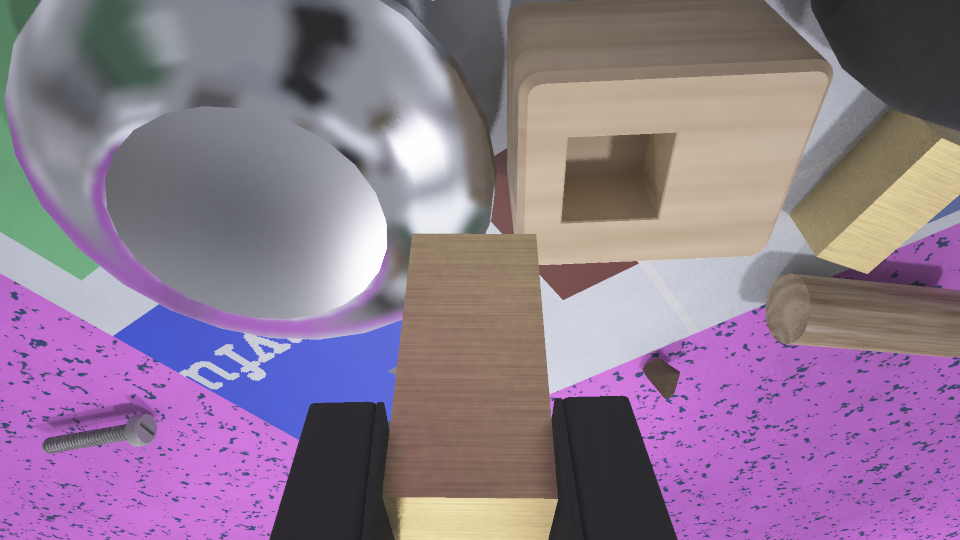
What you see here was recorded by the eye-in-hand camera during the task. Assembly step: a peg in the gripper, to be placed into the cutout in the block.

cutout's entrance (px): (615, 180)
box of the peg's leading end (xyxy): [412, 233, 536, 311]
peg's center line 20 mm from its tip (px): (472, 395)
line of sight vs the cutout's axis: 38°
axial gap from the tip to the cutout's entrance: 29.7 mm
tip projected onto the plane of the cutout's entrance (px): (470, 161)
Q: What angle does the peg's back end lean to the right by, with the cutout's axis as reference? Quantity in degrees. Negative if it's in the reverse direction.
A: -3
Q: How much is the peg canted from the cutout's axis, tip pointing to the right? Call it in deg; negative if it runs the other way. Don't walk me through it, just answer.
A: 3
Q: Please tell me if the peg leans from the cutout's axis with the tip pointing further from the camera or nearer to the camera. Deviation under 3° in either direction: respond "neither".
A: nearer
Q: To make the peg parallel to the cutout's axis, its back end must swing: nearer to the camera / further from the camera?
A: nearer
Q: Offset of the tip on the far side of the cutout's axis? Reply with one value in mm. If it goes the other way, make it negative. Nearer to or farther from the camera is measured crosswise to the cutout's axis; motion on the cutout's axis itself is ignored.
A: -10.8
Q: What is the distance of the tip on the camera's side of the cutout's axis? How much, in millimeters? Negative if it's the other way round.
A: 10.8
